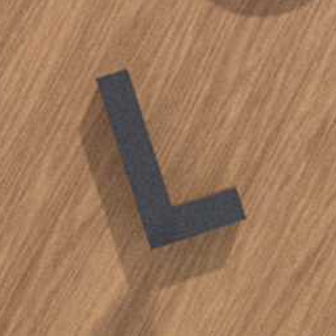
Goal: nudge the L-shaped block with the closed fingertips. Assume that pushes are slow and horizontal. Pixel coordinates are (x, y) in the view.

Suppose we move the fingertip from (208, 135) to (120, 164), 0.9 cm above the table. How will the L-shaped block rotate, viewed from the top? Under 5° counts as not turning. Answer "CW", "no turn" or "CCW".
CCW
